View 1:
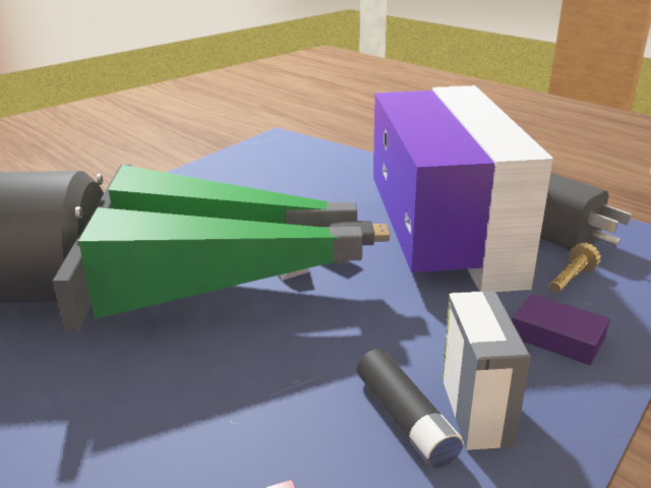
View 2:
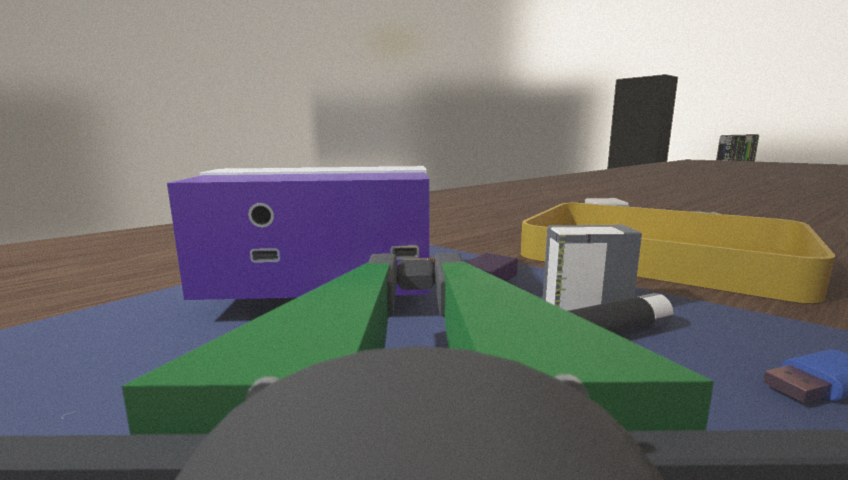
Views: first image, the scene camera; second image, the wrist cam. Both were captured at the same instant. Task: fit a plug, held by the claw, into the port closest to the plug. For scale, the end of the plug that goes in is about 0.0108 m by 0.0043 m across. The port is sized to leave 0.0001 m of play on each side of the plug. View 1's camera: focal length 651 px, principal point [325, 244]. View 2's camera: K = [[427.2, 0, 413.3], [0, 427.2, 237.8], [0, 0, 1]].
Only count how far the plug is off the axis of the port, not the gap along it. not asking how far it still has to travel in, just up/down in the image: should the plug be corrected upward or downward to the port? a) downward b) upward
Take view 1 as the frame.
b
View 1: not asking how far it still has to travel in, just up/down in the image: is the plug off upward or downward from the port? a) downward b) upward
a
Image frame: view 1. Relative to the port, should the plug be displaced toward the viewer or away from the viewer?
Away from the viewer
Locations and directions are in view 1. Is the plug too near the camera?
Yes
